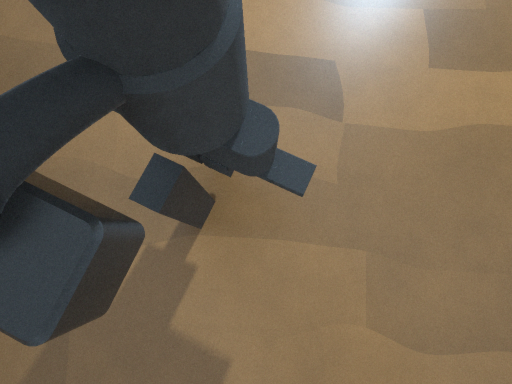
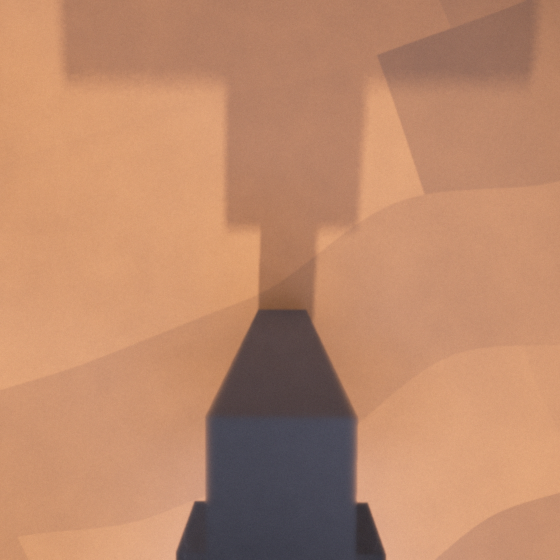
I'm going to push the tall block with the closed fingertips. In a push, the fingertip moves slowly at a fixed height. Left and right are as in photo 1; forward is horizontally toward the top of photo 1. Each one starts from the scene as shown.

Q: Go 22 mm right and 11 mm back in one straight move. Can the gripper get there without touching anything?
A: Yes

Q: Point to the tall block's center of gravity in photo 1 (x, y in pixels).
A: (183, 200)

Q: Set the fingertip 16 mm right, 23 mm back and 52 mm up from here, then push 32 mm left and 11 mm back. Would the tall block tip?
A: Yes
